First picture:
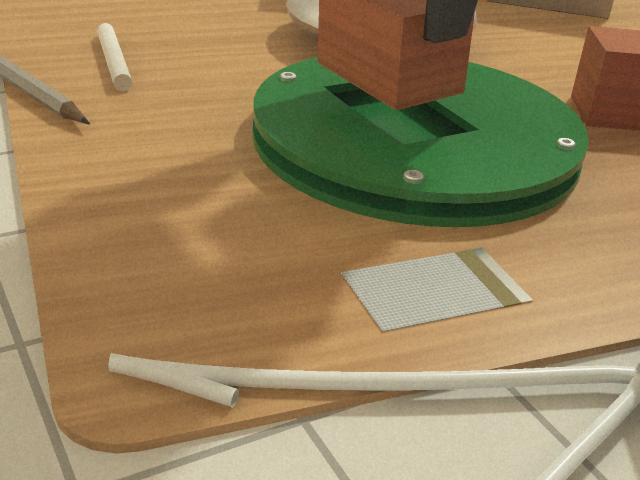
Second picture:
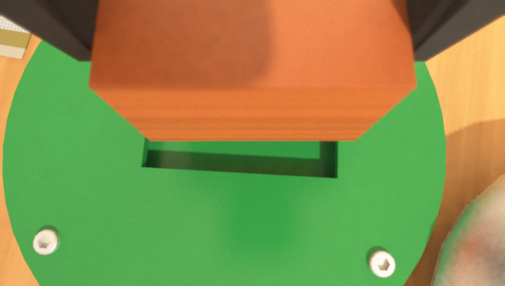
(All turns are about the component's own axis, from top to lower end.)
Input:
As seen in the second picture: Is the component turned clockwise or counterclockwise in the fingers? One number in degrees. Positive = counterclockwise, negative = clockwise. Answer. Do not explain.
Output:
0
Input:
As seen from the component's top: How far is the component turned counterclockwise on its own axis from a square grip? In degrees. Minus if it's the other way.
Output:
0
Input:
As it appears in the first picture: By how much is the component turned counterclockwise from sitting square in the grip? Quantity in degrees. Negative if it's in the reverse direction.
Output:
0
